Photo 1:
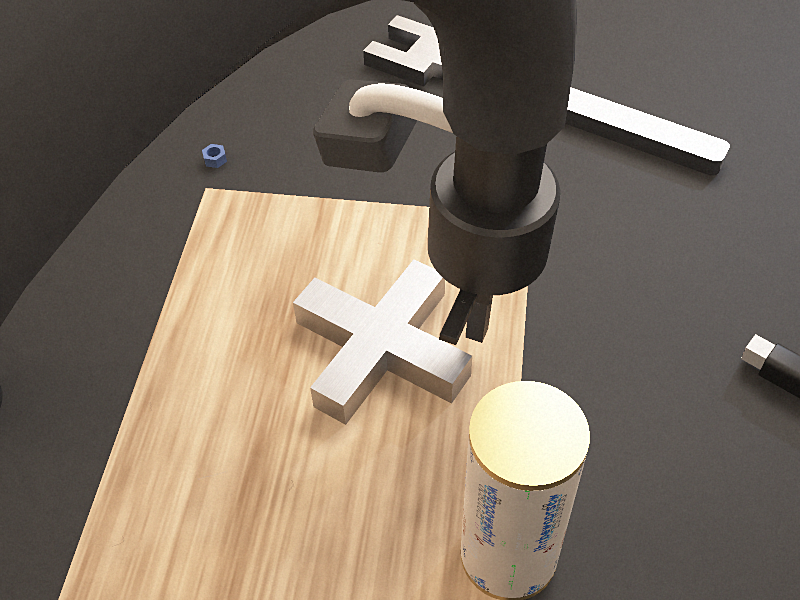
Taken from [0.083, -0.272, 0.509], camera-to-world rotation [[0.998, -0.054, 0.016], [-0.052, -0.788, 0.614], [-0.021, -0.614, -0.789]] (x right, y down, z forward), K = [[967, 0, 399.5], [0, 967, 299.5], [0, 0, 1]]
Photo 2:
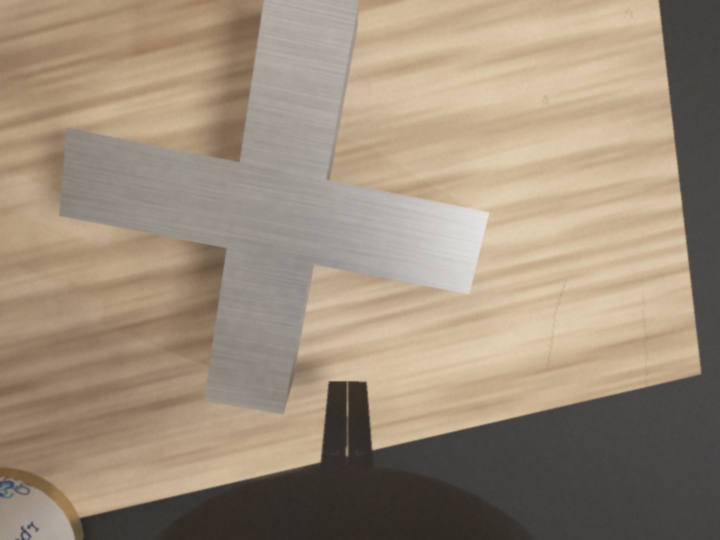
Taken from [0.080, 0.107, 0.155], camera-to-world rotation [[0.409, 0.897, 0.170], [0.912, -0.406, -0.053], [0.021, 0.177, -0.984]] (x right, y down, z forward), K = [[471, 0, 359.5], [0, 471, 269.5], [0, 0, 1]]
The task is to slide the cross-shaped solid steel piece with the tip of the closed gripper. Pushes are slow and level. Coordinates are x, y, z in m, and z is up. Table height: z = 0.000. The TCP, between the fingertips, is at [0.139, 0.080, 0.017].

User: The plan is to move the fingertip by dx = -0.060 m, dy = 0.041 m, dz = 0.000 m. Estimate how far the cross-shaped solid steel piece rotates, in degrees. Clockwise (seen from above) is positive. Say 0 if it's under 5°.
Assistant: -33

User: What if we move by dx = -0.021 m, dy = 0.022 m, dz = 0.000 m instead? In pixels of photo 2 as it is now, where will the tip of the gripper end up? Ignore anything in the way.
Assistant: [386, 306]
